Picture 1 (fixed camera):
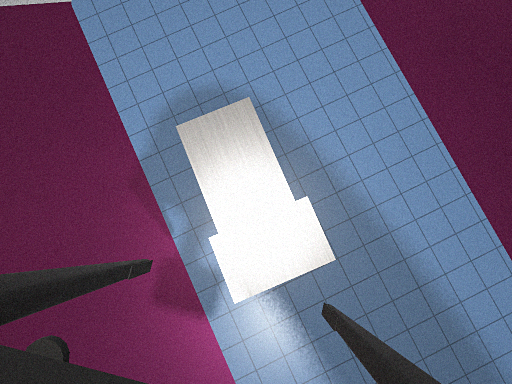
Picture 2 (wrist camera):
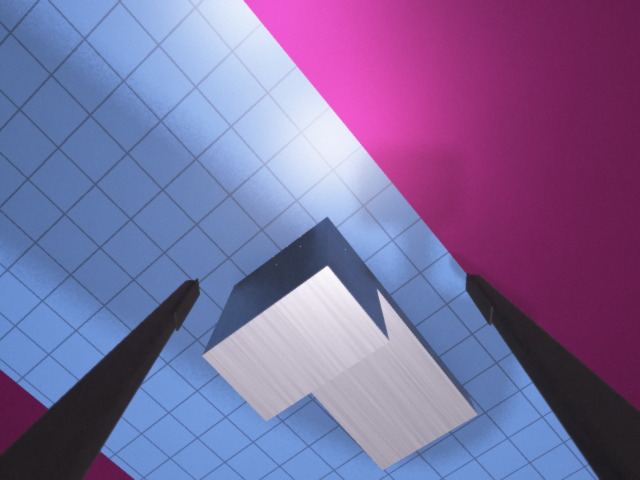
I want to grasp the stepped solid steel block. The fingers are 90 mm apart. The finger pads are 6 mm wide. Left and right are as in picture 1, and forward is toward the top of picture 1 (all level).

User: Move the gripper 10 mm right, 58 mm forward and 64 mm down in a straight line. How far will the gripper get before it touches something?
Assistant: About 31 mm
